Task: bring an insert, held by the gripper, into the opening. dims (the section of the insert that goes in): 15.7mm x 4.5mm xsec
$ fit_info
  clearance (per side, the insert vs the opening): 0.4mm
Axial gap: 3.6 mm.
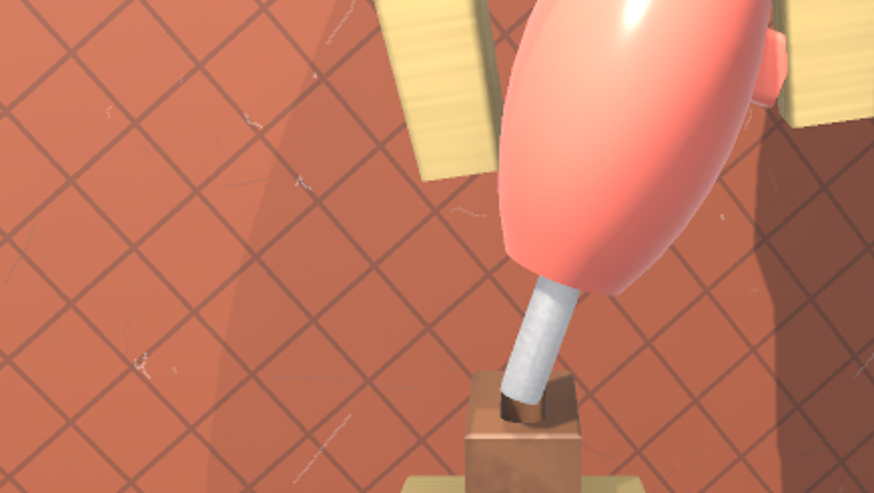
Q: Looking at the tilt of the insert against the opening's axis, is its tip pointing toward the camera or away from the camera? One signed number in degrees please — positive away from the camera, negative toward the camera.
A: -4

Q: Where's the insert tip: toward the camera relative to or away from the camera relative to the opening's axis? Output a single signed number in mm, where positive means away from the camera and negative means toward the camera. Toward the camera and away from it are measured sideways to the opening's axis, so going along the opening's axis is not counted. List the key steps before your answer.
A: Tip at (522, 384), opening at (523, 399)
Gap along the axis ≈ 3.6 mm
Pushed straight in, it lands at (522, 415)
Its miss has a component of 16.1 px toward the camera
Scale that way ≈ 2.84 px/mm
Offset = 16.1 / 2.84 = 5.7 mm
Answer: -5.7

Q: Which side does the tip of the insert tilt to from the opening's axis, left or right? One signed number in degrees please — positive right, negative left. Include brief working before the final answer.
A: Tip at (522, 384)
30 mm back along its center line: (619, 115)
If it were straight, that would be at (522, 98)
The difference has a component of 98.7 px right
At about 9.88 px/mm, that's 98.7 / 9.88 = 10.0 mm
Its tail end leans asin(10.0 / 30) = 19° that way, so its tip points left
Answer: -19

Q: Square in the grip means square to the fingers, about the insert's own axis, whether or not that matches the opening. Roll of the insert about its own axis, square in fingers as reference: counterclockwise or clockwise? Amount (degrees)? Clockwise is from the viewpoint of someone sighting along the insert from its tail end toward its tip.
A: 3 deg counterclockwise
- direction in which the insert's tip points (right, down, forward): [-0.33, 0.89, 0.32]
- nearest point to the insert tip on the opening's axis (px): (523, 369)
